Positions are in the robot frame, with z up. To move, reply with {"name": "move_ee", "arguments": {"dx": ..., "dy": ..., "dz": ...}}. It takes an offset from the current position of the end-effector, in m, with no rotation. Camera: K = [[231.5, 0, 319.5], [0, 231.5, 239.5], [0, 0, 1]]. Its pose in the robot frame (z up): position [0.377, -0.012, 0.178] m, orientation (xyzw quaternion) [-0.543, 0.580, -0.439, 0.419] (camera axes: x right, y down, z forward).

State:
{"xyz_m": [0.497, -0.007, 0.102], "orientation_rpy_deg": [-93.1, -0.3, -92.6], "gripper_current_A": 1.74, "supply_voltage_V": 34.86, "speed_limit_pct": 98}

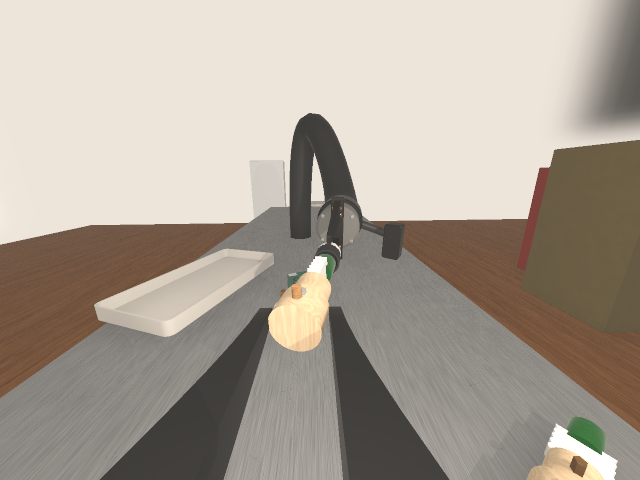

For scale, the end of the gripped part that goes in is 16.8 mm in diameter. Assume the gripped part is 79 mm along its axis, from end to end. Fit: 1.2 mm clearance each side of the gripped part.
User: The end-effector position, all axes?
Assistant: [0.497, -0.007, 0.102]
